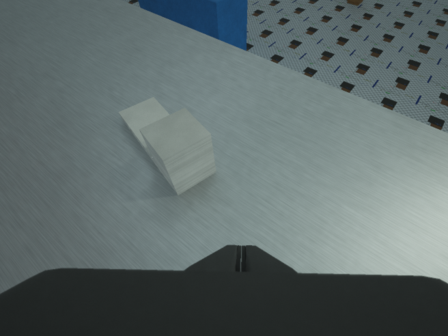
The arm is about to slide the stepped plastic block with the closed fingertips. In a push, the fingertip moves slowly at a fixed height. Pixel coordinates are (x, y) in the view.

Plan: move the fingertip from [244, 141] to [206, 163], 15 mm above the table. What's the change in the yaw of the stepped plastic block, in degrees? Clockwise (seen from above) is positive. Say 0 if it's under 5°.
24
